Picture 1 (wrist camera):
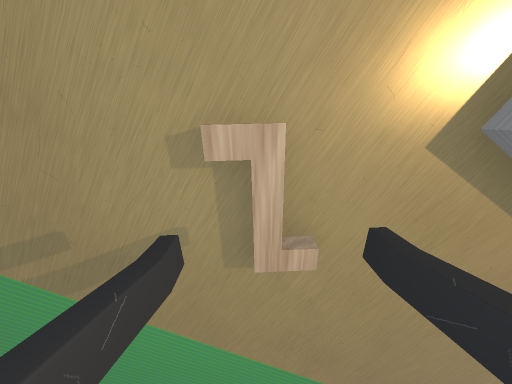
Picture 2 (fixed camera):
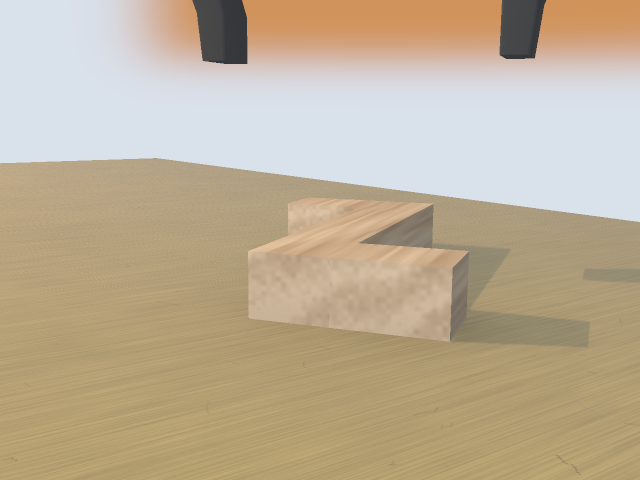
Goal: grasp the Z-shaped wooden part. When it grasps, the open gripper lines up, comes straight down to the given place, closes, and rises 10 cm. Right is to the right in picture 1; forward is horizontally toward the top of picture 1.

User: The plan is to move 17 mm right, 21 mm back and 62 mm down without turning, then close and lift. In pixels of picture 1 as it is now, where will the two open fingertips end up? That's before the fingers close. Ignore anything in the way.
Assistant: (231, 222) and (337, 218)

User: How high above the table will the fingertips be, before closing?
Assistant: 13 mm

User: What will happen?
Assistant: It's held firmly, and lifts cleanly.
